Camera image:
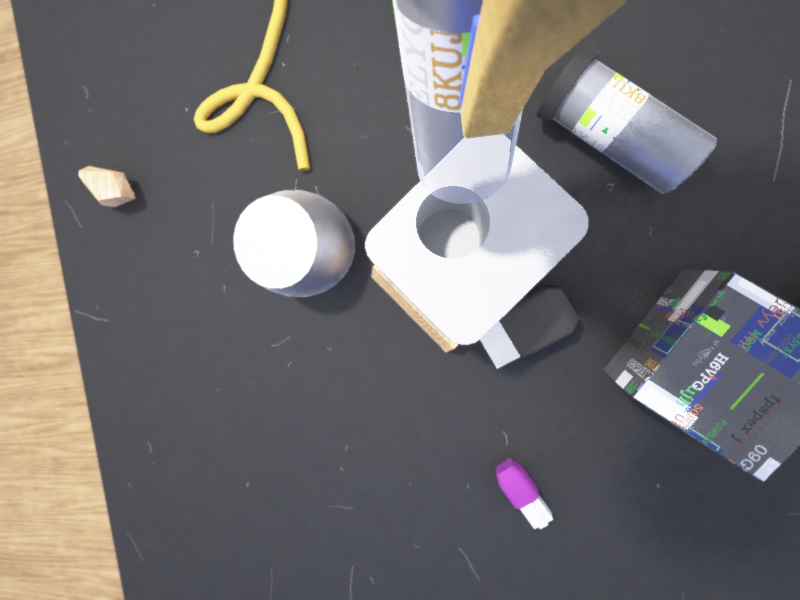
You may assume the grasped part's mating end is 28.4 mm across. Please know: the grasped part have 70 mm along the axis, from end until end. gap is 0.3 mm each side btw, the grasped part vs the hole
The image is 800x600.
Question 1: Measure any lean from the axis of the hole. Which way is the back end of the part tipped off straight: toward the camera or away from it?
The back end is tipped away from the camera.

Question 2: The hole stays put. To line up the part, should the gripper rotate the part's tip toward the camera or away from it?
Rotate the tip 16° away from the camera.

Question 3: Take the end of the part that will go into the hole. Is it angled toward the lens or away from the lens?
Toward the lens

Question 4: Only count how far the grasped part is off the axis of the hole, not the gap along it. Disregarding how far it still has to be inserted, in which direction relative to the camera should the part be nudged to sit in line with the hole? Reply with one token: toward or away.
toward

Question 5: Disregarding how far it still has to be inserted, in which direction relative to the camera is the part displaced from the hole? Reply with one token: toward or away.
away

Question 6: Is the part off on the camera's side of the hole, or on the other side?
the other side

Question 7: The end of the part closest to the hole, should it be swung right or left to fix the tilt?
It should be swung left.

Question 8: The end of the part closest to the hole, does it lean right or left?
It leans right.

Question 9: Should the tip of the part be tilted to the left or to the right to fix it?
The tip should be tilted to the left.
